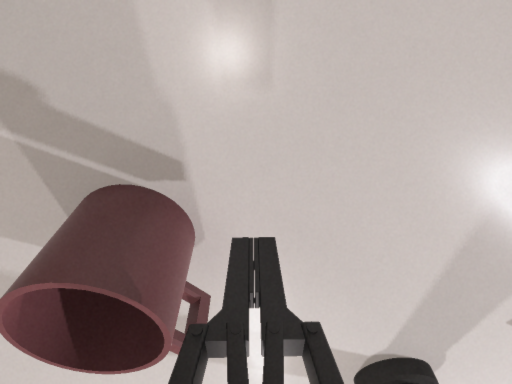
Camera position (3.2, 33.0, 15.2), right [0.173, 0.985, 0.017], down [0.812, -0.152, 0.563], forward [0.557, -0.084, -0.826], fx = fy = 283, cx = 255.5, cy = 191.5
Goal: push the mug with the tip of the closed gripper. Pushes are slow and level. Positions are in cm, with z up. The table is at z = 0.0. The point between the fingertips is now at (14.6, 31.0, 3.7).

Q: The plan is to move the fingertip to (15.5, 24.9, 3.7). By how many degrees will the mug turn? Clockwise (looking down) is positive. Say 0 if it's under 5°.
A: 0
